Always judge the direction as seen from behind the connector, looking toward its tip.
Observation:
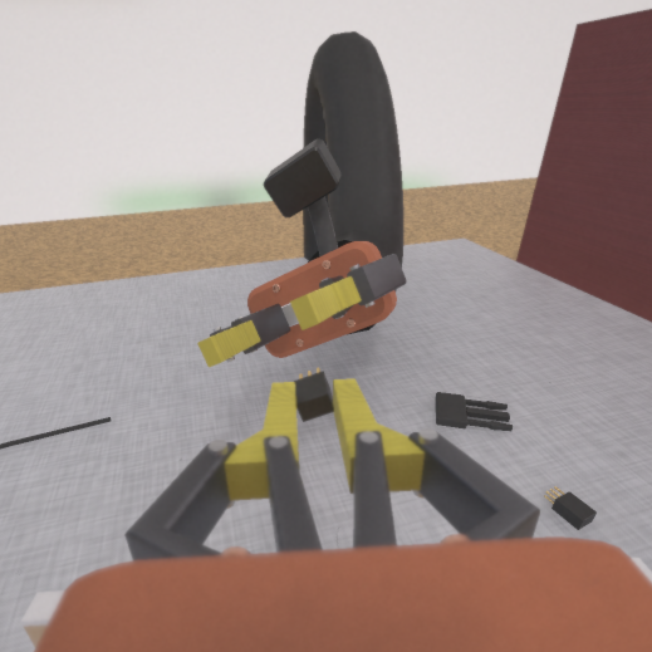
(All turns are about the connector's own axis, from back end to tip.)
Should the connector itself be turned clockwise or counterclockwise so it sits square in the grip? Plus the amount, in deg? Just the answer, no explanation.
clockwise, 18°
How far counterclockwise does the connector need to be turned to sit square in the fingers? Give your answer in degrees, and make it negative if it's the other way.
-18
